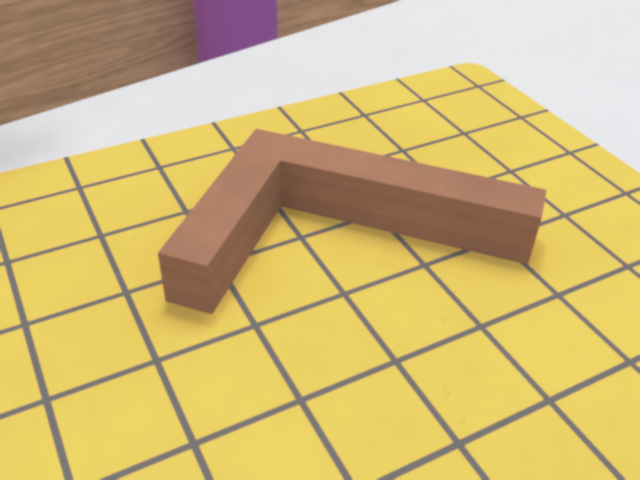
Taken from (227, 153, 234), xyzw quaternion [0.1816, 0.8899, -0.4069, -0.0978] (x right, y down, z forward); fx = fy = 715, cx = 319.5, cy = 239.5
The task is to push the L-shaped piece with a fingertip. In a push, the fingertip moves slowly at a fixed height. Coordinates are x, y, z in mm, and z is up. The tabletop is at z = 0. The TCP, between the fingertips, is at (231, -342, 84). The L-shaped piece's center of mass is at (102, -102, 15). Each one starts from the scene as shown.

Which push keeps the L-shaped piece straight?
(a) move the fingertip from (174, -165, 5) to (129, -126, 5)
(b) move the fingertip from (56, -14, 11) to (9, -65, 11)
(a)
